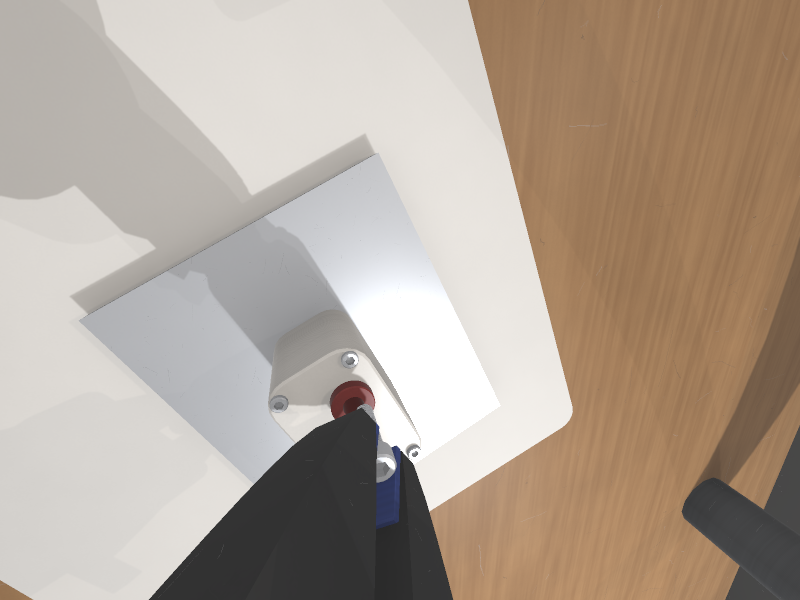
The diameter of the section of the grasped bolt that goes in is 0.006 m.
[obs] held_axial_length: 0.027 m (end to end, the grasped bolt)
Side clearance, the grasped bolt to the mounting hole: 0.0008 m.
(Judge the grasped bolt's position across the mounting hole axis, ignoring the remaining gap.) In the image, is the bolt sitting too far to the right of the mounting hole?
Yes

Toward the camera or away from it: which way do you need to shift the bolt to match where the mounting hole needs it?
Toward

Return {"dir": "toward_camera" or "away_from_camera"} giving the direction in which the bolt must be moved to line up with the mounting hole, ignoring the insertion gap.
{"dir": "toward_camera"}

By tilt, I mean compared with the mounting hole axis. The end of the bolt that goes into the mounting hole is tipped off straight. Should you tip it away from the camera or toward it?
toward

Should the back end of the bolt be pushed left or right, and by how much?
Right, 2°
